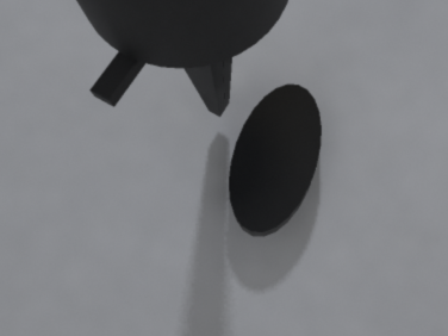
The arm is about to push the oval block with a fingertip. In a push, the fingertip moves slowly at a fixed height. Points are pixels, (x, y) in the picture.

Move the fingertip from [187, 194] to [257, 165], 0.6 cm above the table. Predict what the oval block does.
It slides along with almost no turn.

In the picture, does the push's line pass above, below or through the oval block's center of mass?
Through it

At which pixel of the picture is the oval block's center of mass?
[275, 158]
